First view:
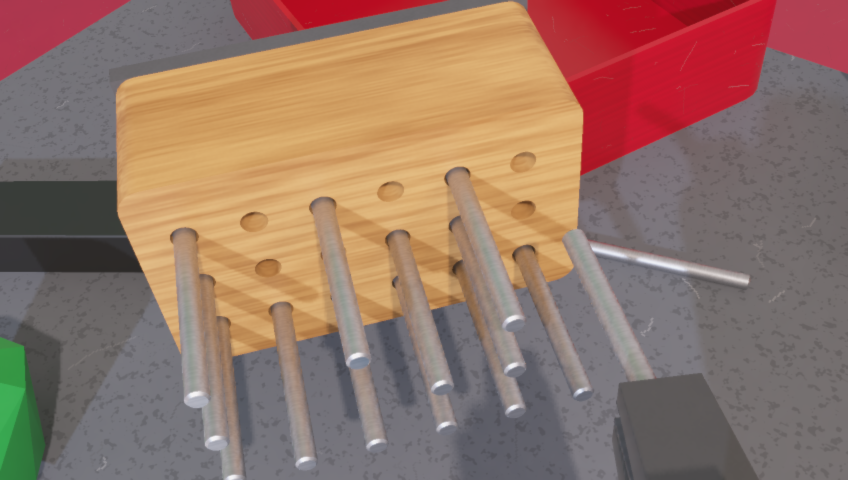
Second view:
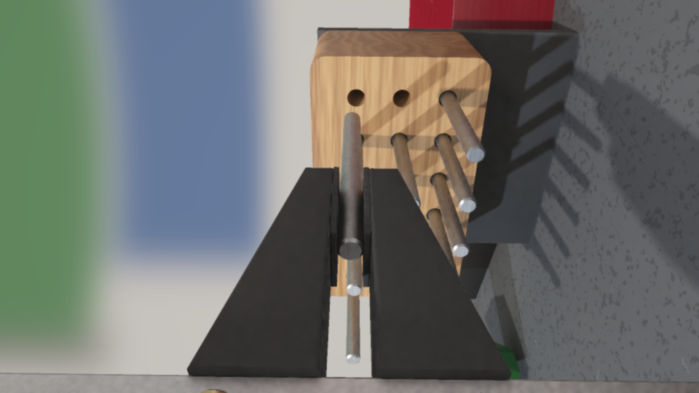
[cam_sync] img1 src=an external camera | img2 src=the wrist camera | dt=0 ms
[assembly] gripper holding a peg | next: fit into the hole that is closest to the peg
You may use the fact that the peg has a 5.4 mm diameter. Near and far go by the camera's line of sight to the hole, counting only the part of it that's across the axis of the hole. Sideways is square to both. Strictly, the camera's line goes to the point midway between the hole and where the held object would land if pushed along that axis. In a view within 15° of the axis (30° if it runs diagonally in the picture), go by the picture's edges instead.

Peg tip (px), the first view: [572, 235]
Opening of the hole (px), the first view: [523, 162]
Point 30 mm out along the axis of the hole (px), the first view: [562, 246]
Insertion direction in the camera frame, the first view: [-0.23, -0.70, 0.68]
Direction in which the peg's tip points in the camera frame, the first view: [-0.23, -0.70, 0.68]
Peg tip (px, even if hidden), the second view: [352, 119]
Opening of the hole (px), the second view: [356, 98]
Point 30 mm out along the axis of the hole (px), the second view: [356, 128]
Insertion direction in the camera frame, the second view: [0.01, -0.50, 0.86]
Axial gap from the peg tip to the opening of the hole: 28.9 mm
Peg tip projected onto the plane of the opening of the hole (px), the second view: [352, 90]
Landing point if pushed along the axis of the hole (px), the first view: [533, 155]
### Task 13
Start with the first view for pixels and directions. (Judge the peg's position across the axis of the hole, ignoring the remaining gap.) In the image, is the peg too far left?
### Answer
No
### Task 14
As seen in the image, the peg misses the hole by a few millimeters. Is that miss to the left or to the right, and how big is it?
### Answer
To the right, 3.1 mm
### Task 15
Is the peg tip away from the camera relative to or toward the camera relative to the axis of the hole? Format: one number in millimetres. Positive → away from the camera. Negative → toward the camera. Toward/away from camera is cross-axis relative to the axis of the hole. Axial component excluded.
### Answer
-0.5
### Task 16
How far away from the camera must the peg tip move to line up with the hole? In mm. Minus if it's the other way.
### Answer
0.5
